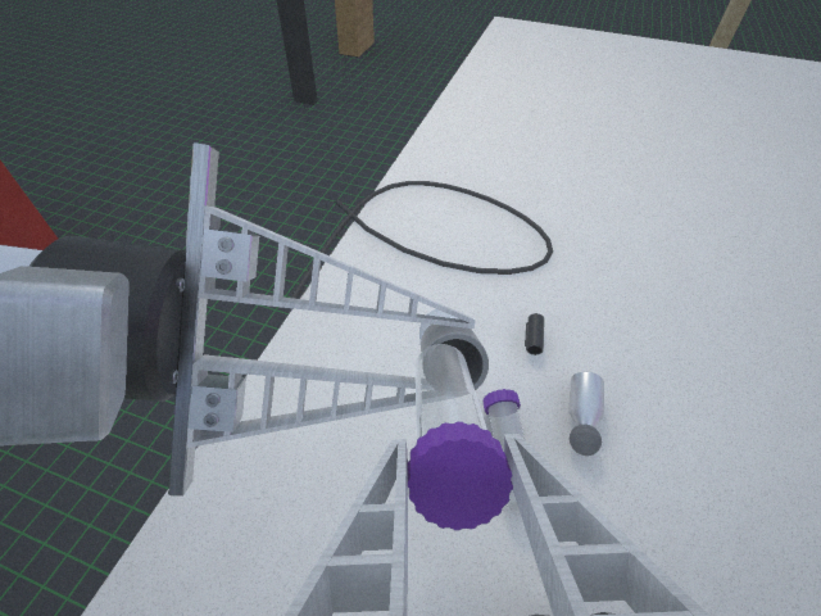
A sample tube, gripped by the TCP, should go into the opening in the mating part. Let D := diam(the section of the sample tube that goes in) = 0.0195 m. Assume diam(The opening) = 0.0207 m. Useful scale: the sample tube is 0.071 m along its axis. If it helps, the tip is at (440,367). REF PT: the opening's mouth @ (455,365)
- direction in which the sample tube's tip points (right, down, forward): [0.00, -0.26, 0.97]
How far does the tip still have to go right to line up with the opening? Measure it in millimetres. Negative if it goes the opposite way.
+5.8
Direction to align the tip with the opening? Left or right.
right
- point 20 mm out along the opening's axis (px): (461,381)
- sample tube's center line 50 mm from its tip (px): (452,437)
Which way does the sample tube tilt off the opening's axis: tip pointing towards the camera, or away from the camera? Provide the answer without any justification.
towards
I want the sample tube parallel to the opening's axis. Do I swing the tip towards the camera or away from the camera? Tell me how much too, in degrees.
away, 6°
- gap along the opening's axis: 1.1 mm
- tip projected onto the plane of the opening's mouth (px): (440,366)
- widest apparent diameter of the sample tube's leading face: 46 px
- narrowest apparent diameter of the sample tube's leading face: 43 px
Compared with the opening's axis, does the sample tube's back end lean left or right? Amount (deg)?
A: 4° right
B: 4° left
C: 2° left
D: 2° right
C
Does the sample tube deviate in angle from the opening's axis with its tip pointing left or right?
right
